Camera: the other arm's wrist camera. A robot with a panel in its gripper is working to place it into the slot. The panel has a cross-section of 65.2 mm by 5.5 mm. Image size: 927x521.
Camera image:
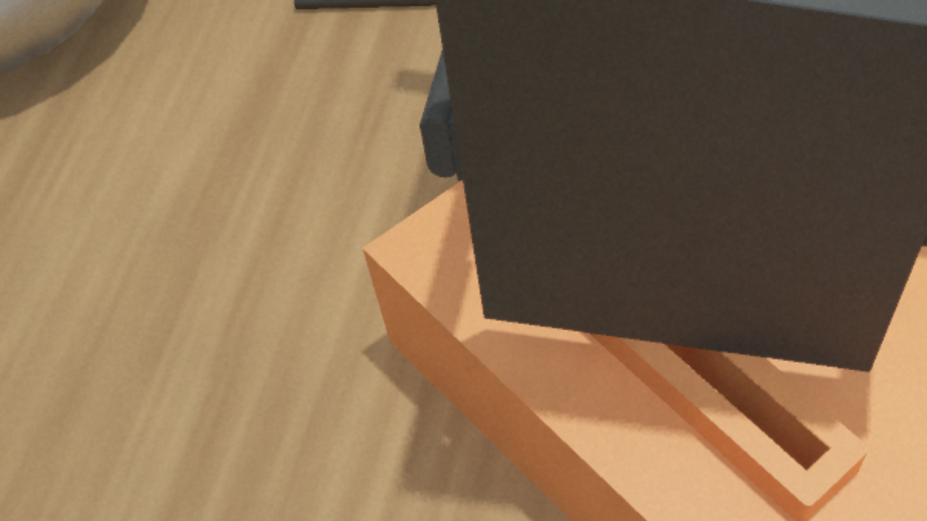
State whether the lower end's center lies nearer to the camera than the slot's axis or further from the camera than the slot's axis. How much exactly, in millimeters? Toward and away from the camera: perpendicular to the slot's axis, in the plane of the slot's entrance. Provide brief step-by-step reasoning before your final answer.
Lower end at (679, 332), slot at (676, 333)
Gap along the axis ≈ 2.8 mm
Pushed straight in, it lands at (678, 341)
Its miss has a component of 7.2 px nearer to the camera
Scale that way ≈ 4.97 px/mm
Offset = 7.2 / 4.97 = 1.4 mm
=> 1.4 mm nearer
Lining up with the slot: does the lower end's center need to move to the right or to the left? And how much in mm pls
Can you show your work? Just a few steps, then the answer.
Lower end at (679, 332), slot at (676, 333)
Gap along the axis ≈ 2.8 mm
Pushed straight in, it lands at (678, 341)
Its miss has a component of 2.3 px to the right
Scale that way ≈ 5.86 px/mm
Offset = 2.3 / 5.86 = 0.4 mm
=> 0.4 mm left
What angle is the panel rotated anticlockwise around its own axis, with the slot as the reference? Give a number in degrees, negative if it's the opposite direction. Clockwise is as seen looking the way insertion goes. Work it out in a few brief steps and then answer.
Across its lower end, its midline runs from (487, 305) to (870, 359)
Matched to the slot, that would run from (548, 216) to (822, 459)
So it's rolled about 38° anticlockwise
=> +38
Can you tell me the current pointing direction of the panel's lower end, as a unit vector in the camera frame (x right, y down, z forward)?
[-0.07, 0.47, 0.88]
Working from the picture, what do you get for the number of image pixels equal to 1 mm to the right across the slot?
5.8
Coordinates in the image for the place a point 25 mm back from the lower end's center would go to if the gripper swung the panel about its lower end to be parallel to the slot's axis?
(689, 243)
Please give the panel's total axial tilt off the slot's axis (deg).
0
